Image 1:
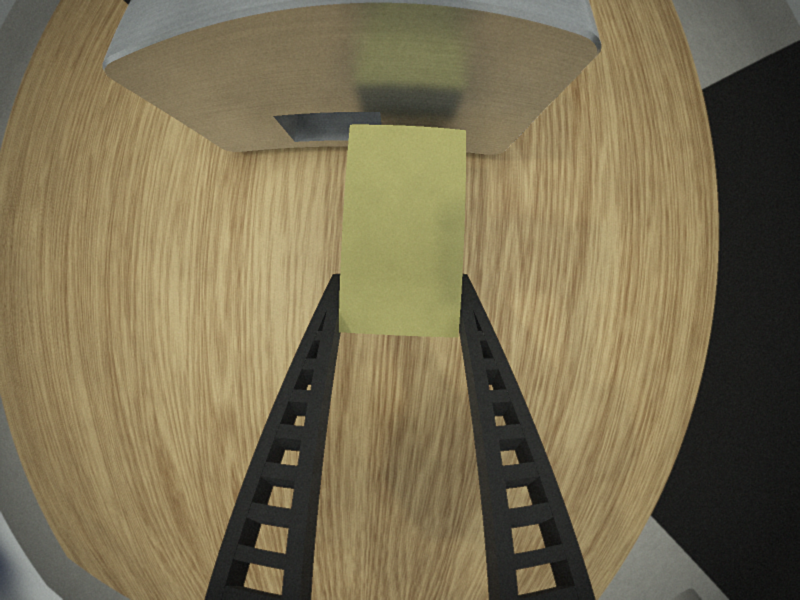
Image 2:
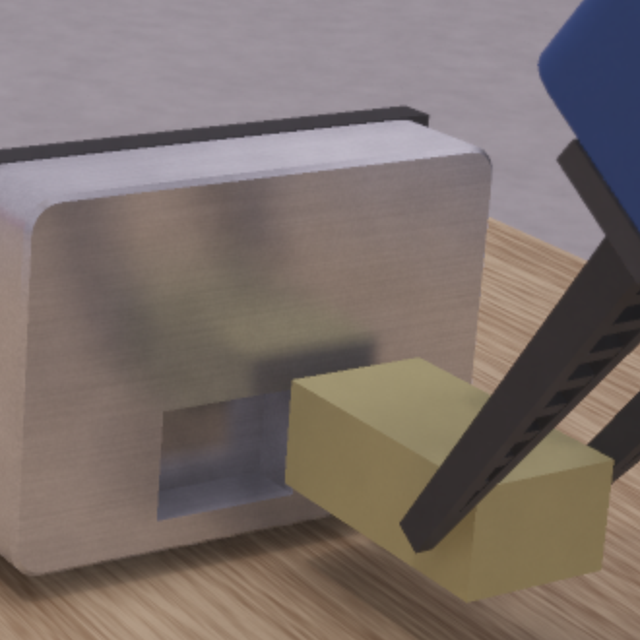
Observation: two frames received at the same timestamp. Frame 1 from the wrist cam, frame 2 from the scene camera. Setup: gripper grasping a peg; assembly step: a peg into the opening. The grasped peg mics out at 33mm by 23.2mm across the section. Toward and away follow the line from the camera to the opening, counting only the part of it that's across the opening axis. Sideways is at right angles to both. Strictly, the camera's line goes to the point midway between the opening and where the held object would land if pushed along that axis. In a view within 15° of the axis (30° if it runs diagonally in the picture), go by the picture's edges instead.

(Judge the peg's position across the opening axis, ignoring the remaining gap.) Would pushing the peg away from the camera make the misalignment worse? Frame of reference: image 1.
No

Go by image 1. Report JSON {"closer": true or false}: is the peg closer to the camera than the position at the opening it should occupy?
{"closer": true}

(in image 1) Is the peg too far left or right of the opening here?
right
